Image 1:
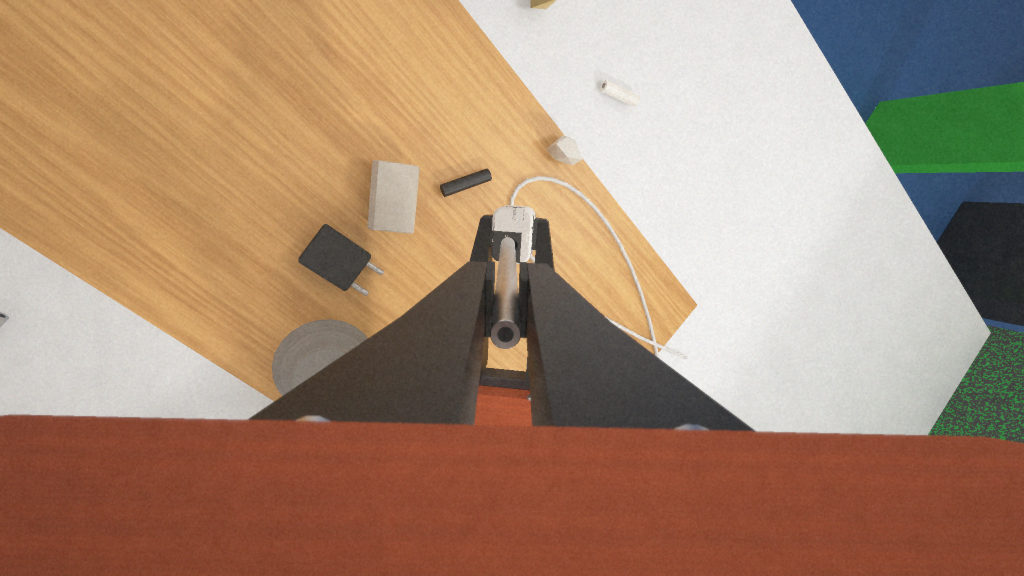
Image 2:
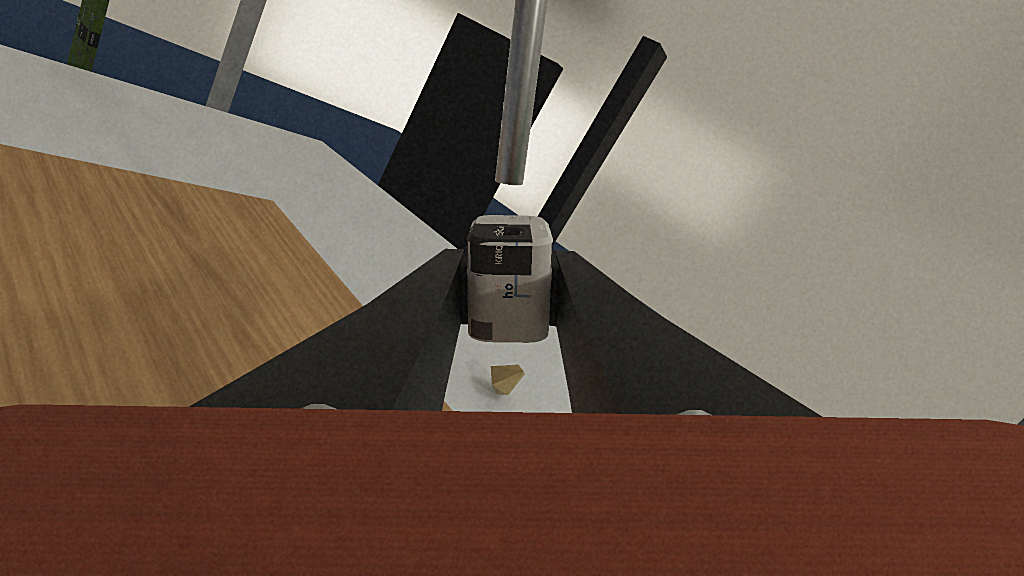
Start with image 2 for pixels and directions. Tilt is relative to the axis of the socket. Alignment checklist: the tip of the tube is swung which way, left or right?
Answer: left

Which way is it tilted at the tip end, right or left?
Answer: left

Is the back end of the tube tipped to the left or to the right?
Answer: right

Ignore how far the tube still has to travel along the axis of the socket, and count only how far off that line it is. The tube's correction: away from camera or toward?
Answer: Toward the camera.

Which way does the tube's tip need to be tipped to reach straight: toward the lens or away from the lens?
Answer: Toward the lens, by 2°.

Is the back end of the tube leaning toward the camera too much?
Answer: Yes
